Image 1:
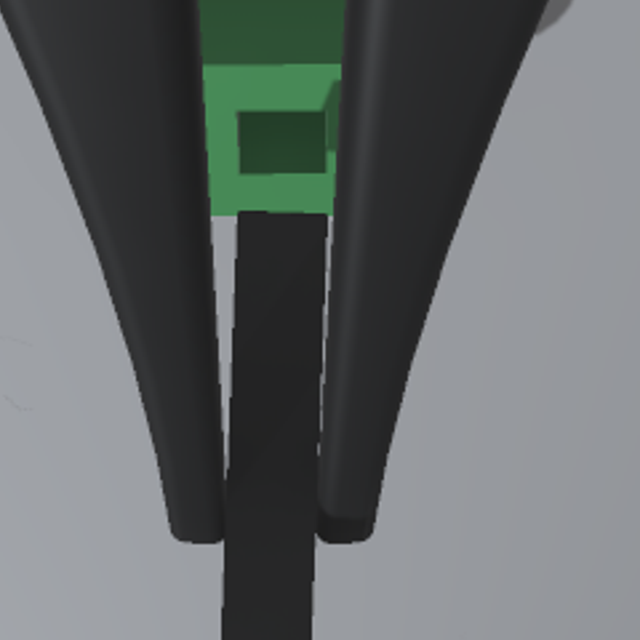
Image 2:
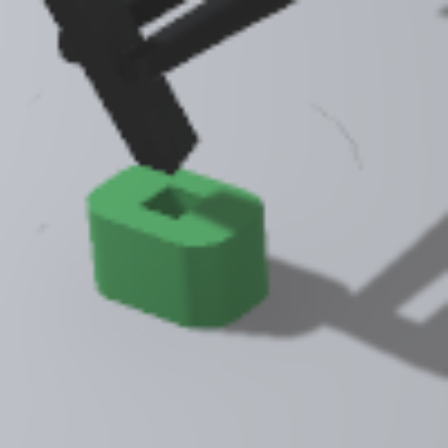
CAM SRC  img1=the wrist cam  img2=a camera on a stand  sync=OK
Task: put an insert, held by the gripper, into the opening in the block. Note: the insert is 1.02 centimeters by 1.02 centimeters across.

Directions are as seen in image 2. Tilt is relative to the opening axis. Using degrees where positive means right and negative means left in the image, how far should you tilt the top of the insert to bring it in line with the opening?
17°
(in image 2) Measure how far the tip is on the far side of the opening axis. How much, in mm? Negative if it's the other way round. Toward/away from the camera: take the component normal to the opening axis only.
0
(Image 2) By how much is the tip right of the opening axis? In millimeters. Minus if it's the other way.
0
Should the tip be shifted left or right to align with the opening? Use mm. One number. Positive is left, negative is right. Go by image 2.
0
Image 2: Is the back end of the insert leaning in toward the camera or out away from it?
toward
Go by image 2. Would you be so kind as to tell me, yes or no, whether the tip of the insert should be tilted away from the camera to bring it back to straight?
No
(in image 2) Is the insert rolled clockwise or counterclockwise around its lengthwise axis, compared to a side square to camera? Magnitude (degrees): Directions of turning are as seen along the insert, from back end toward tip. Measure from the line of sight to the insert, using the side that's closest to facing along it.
Can't tell exactly from this view: somewhere between 17° counterclockwise and 61° counterclockwise. A closer look or another angle would help.
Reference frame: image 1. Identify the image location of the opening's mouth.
(282, 143)
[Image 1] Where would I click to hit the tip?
(282, 223)
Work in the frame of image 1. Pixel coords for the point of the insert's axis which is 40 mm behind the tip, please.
(269, 569)
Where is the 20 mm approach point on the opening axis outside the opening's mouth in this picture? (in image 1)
(282, 281)
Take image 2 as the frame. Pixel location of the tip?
(169, 153)
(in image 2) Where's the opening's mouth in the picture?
(173, 201)
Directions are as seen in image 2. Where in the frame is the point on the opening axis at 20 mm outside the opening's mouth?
(165, 120)
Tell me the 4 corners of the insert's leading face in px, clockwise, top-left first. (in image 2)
(163, 130), (200, 141), (174, 176), (137, 165)
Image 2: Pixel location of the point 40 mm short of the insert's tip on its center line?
(98, 27)
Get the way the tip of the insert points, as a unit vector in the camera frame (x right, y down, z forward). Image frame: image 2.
[0.26, 0.58, 0.77]
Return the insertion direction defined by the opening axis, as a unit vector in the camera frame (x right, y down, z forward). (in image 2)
[0.01, 0.82, 0.57]
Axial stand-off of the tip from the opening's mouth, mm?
12 mm
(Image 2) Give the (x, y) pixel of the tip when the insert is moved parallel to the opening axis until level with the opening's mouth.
(173, 201)
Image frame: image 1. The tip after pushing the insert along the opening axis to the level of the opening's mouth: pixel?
(282, 142)
